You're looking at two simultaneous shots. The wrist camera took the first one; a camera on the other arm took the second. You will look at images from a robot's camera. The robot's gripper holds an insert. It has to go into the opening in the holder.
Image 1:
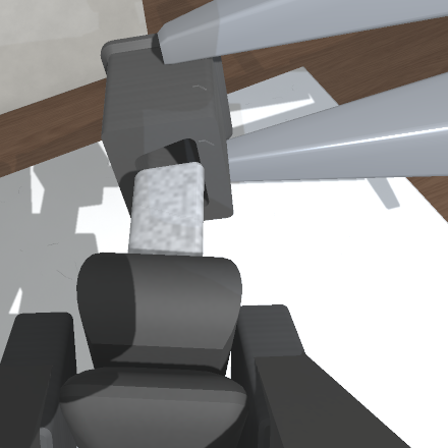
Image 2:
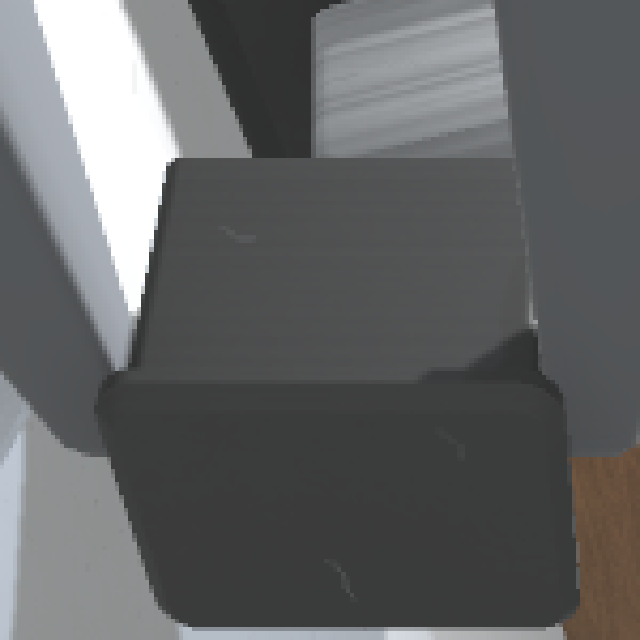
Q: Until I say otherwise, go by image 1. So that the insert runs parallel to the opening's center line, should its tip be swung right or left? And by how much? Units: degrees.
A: 3° left
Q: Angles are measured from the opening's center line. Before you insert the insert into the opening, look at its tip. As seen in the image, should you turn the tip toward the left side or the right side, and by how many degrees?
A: The left side, 3 degrees
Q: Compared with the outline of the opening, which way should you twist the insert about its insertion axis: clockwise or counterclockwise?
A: Twist it counterclockwise.
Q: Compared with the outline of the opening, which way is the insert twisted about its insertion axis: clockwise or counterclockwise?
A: It's twisted clockwise.
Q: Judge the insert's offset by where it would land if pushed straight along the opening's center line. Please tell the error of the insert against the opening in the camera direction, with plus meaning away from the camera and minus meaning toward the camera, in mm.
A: -4.8 mm
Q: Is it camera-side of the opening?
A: Yes.
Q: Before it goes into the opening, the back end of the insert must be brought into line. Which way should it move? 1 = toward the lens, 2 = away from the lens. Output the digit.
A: 1
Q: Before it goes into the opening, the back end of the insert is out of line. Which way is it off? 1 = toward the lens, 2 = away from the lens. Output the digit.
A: 2
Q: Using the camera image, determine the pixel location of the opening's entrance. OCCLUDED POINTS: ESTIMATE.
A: (171, 177)
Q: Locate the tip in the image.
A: (169, 192)
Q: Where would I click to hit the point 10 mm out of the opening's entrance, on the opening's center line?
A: (172, 223)
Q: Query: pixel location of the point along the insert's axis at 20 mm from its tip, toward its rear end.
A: (162, 308)
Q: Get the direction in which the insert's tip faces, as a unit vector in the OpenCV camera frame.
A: [0.04, -0.79, 0.61]
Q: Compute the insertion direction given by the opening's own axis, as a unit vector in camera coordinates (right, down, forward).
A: [-0.01, -0.72, 0.70]
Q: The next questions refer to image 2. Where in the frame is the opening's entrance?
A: (376, 274)
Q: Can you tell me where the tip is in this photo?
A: (450, 200)
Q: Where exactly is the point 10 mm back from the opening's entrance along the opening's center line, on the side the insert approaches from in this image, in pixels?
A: (387, 180)
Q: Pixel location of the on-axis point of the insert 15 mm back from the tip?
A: (444, 81)
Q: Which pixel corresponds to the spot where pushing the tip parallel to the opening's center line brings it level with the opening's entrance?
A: (444, 269)
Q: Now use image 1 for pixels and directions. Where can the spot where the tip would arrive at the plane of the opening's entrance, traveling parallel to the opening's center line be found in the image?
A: (168, 159)
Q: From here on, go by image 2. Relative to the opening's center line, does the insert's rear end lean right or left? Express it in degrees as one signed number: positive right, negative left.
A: -5
